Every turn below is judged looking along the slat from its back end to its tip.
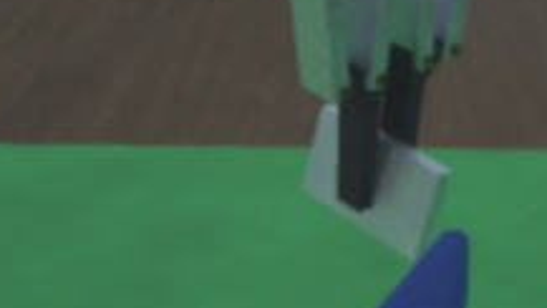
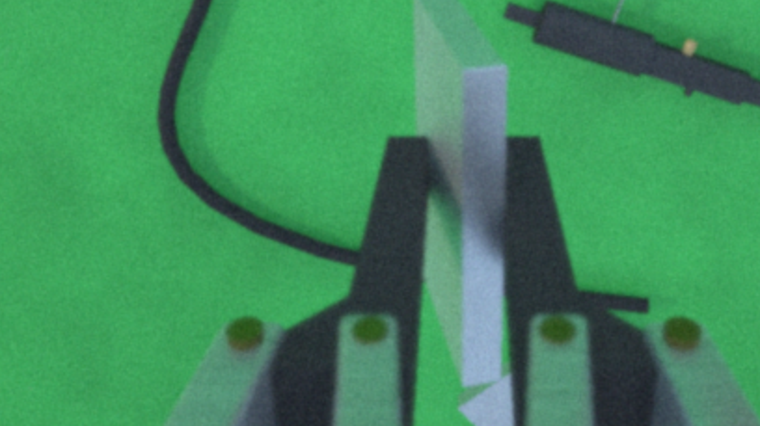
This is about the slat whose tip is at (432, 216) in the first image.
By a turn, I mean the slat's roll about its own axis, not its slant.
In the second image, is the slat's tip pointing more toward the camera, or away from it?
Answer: away

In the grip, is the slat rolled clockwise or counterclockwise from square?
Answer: counterclockwise
